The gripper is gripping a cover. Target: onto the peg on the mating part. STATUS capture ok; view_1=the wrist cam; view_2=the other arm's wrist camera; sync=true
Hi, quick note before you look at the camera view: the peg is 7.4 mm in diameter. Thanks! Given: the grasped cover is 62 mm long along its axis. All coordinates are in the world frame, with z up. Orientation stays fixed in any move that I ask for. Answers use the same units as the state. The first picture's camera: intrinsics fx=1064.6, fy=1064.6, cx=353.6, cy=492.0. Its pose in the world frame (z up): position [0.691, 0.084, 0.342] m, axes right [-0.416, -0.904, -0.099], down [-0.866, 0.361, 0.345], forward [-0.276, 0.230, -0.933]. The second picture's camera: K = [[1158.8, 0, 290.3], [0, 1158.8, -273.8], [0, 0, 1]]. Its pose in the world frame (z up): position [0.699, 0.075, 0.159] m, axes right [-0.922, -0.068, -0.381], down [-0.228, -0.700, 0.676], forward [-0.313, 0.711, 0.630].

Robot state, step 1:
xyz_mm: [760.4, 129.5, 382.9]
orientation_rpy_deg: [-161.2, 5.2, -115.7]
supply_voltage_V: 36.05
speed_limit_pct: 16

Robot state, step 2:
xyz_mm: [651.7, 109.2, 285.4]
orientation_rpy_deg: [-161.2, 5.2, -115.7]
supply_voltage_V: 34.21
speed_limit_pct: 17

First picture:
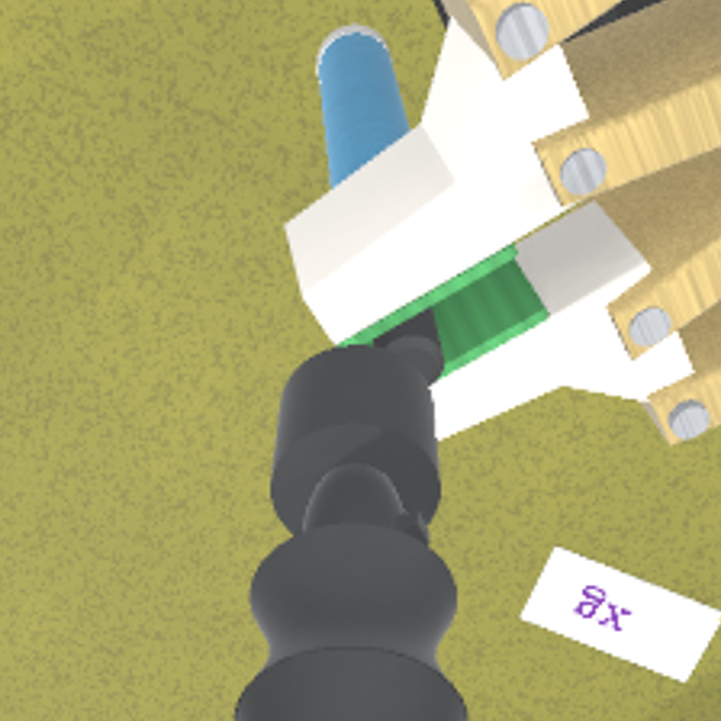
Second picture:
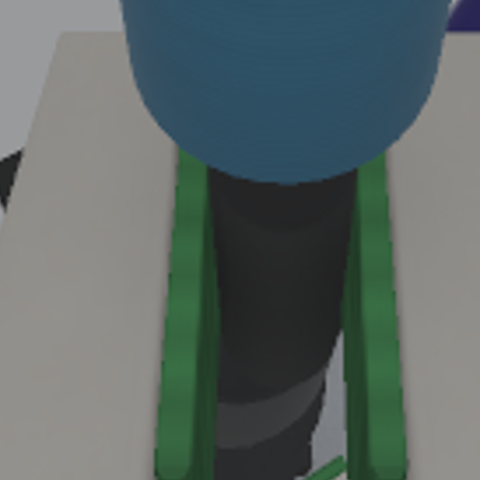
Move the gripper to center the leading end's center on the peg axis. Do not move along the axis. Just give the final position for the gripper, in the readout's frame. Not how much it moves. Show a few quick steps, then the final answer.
Now at [651.7, 109.2, 285.4]
Move by [-2.4, -5.7, -0.9]
x: 651.7 - 2.4 = 649.3
y: 109.2 - 5.7 = 103.5
z: 285.4 - 0.9 = 284.5
So: [649.3, 103.5, 284.5]
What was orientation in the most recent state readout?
[-161.2, 5.2, -115.7]
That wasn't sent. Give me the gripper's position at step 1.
[760.4, 129.5, 382.9]
